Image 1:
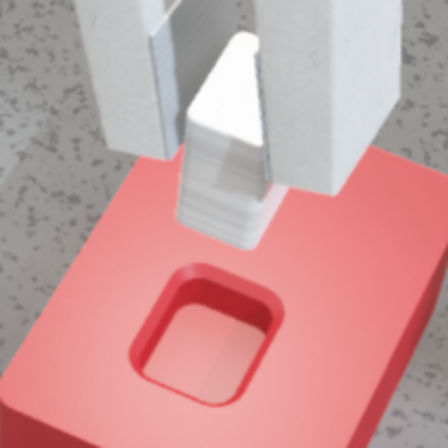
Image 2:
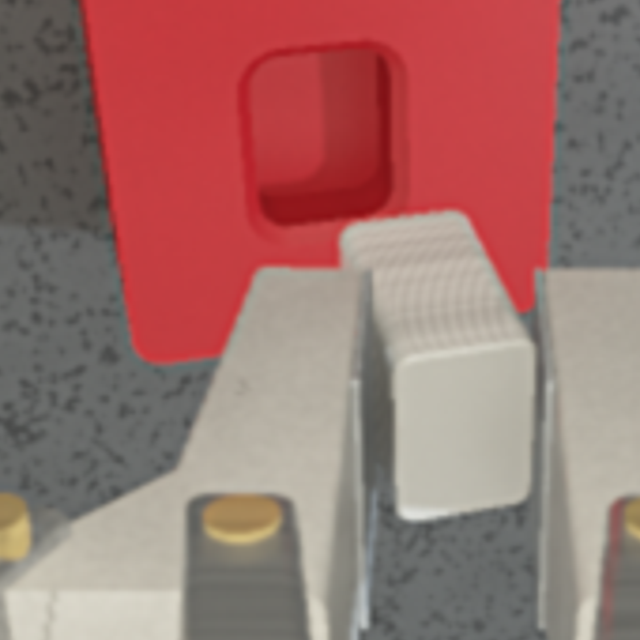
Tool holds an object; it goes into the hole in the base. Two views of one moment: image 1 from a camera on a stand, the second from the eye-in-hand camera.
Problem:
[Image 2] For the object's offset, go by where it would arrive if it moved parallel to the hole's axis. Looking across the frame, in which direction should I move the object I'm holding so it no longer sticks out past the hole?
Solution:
To the left.
